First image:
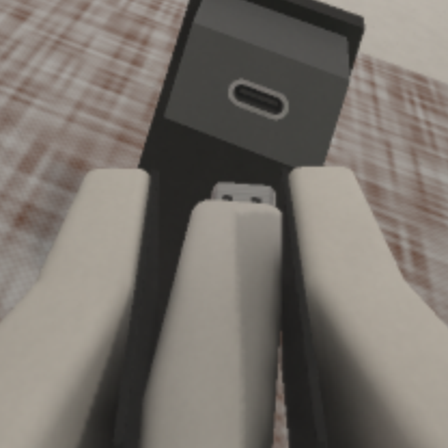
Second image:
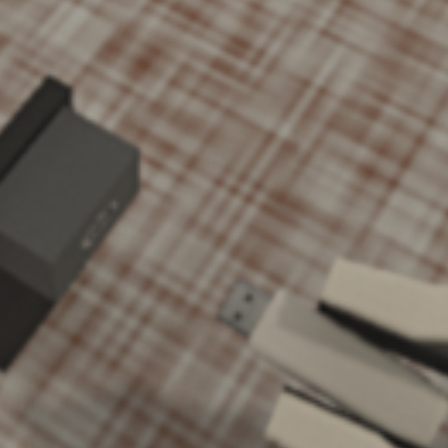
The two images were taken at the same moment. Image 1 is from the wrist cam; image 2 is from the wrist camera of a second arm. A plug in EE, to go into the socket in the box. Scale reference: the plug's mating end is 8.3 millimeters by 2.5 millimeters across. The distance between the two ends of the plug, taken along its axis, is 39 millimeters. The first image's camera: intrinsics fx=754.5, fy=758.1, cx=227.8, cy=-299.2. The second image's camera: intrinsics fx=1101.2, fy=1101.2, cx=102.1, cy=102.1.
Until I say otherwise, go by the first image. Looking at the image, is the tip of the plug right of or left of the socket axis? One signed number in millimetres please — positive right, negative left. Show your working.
Leading end at (244, 192), socket at (258, 99)
Gap along the axis ≈ 26.6 mm
Pushed straight in, it lands at (260, 92)
Its miss has a component of 1.1 px right
Scale that way ≈ 6.09 px/mm
Offset = 1.1 / 6.09 = 0.2 mm
So: +0.2
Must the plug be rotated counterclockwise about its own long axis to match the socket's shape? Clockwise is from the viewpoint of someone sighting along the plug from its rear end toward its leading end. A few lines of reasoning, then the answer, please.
Across its leading end, its midline runs from (213, 190) to (275, 195)
Matched to the socket, that would run from (214, 181) to (274, 204)
So it's rolled about 17° counterclockwise
So: No
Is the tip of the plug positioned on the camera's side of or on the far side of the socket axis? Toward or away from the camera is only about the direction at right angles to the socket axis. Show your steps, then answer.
The first image: leading end at (244, 192), socket at (258, 99)
The second image: leading end at (227, 298), socket at (99, 224)
Let g be the gap along the axis, d the offset away from the first image's camera, and s the offset to the right in the first image
s ≈ 0.2 mm
In the first image it looks 10.9 mm out along the axis: 0.45 g + 0.89 d = 10.9
In the second image it looks 25.3 mm out along the axis: 0.96 g + 0.26 d + 0.07 s = 25.3
Solving: g = 26.7 mm, d = -1.2 mm
So: Camera's side
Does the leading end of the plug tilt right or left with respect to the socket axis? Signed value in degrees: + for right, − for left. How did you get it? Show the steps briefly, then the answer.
Leading end at (244, 192)
30 mm back along its center line: (211, 398)
If it were straight, that would be at (211, 398)
The difference has a component of 0.0 px left
At about 11.11 px/mm, that's 0.0 / 11.11 = 0.0 mm
Its rear end leans asin(0.0 / 30) = 0° that way
So: 0
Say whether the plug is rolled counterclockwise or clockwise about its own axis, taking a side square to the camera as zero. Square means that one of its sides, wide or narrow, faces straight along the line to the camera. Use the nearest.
Counterclockwise
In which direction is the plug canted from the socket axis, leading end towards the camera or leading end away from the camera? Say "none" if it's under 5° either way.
none
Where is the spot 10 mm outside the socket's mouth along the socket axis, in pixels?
(253, 132)
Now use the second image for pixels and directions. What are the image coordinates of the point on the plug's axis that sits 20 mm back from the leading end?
(331, 360)
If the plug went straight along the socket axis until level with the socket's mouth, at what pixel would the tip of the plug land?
(99, 220)
